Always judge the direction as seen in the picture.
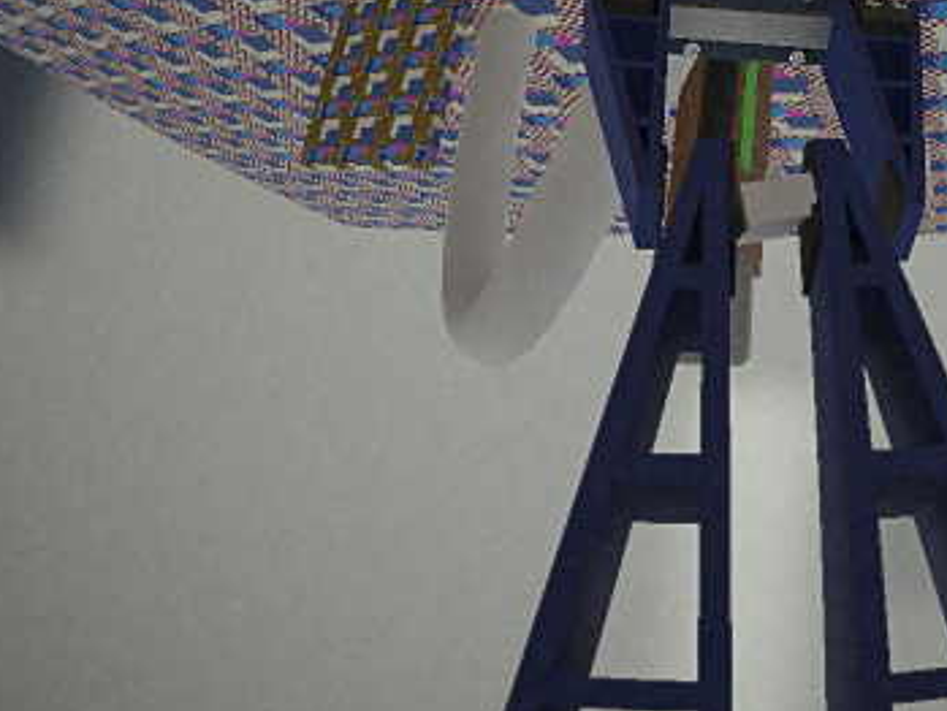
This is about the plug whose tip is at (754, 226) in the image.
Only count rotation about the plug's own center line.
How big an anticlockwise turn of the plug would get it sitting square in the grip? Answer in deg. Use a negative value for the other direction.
-10
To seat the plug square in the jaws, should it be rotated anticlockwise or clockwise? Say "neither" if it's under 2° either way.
Clockwise
